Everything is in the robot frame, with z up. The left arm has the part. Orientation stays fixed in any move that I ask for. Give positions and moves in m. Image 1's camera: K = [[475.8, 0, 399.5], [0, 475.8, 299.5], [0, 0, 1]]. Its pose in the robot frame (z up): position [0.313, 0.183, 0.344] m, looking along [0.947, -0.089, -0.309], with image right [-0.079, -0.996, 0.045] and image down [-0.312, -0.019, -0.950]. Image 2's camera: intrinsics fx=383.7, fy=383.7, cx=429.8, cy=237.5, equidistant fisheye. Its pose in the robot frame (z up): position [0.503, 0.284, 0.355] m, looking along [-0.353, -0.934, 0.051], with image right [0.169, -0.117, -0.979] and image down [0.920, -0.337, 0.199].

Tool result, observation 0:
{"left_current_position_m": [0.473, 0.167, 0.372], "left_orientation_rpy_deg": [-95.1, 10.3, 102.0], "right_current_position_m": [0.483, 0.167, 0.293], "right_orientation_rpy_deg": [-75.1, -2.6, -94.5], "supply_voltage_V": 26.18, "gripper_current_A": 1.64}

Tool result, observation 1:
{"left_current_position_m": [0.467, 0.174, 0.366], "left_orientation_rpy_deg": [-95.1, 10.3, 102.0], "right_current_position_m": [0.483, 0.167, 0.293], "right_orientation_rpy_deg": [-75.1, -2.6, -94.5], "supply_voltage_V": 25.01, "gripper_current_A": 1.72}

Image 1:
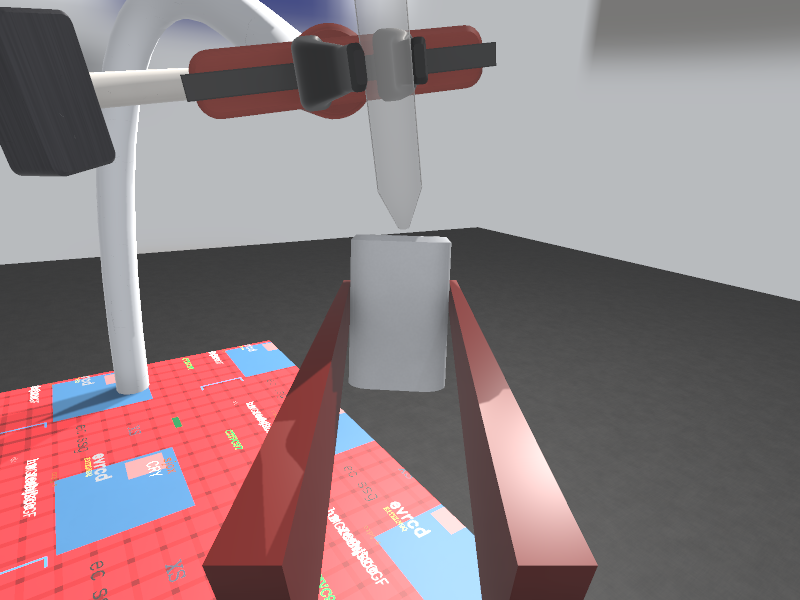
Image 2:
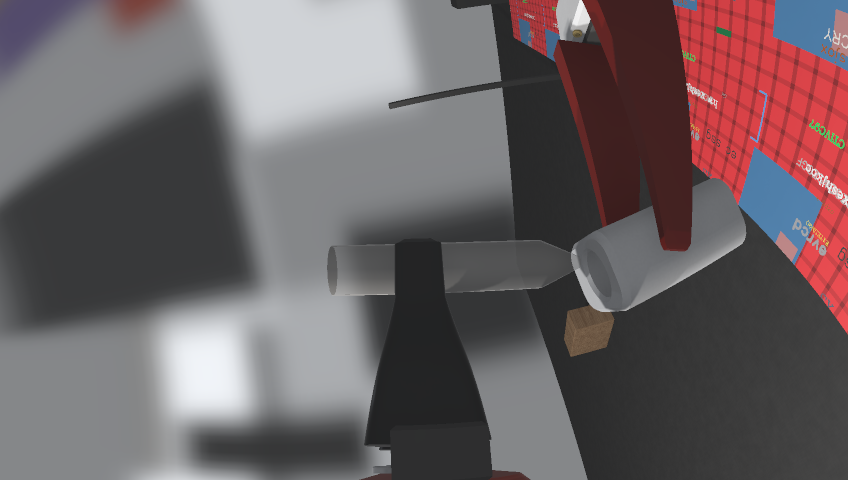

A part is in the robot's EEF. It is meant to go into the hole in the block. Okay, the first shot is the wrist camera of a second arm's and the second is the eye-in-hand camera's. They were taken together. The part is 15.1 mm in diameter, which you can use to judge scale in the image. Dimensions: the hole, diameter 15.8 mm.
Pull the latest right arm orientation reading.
[-75.1, -2.6, -94.5]
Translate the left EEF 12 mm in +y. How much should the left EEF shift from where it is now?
[0.000, 0.012, 0.000]
